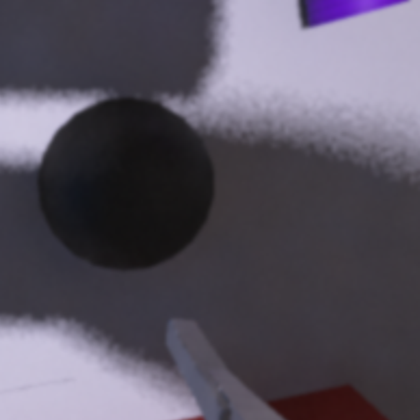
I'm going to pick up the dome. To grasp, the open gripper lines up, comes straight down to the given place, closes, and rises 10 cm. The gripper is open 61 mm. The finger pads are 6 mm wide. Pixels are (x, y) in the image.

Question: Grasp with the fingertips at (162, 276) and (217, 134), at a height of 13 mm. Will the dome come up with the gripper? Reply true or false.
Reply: false
